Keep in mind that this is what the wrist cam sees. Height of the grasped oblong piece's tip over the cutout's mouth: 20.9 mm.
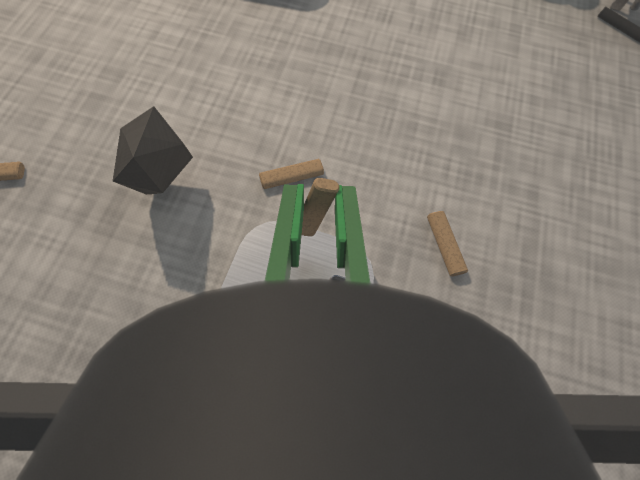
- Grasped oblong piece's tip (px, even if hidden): [304, 230]
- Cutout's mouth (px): [340, 284]
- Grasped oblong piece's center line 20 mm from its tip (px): [318, 201]
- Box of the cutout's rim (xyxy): [329, 275, 351, 292]
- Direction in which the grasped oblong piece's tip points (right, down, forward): [-0.27, 0.46, 0.85]
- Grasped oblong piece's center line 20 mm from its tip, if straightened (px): [305, 207]
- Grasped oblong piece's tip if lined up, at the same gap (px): [346, 269]
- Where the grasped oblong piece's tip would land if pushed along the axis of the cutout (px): [304, 249]
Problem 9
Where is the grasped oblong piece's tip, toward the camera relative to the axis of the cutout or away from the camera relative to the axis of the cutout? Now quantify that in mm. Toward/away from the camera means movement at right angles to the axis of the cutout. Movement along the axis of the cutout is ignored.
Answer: Away, 12.1 mm
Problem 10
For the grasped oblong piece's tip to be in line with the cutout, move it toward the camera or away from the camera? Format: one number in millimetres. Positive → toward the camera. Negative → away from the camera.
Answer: +12.1
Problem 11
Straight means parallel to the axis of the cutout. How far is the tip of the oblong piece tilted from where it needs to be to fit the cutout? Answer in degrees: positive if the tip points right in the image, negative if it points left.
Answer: -11.6°
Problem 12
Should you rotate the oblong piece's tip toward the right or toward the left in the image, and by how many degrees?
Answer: Toward the right, 11.6°
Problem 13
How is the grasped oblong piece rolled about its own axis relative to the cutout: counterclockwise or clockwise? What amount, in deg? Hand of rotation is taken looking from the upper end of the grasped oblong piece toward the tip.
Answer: Counterclockwise, 16.6 degrees
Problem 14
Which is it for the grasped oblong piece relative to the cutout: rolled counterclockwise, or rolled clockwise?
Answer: Counterclockwise
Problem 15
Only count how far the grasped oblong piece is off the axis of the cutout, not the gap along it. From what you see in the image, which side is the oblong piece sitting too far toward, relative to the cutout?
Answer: The left
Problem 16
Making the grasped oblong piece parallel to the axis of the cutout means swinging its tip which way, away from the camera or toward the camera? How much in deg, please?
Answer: Away, 9.0 degrees
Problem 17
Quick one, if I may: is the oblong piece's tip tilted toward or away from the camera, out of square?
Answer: Toward
